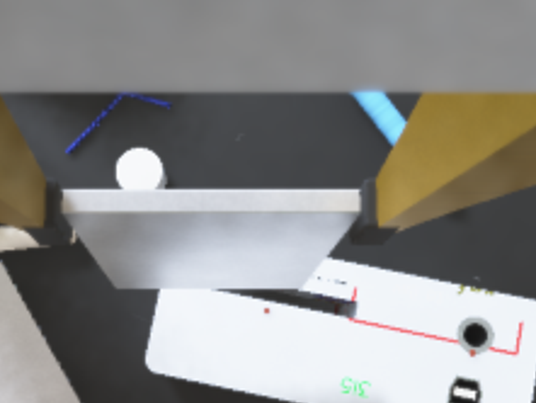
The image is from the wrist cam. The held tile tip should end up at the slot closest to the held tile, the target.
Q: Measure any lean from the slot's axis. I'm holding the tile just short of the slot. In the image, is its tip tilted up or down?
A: Down

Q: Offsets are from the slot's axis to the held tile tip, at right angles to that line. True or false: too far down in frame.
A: False

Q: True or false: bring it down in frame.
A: True

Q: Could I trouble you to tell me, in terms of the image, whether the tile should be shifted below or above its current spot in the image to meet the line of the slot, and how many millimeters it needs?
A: Below, 2 mm

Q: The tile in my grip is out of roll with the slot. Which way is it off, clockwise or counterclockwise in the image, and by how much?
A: Counterclockwise, by 11.8°.

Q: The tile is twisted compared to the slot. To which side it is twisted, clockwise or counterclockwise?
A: Counterclockwise

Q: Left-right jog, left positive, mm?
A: -18 mm

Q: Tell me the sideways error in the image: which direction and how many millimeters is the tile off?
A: Left, 18 mm
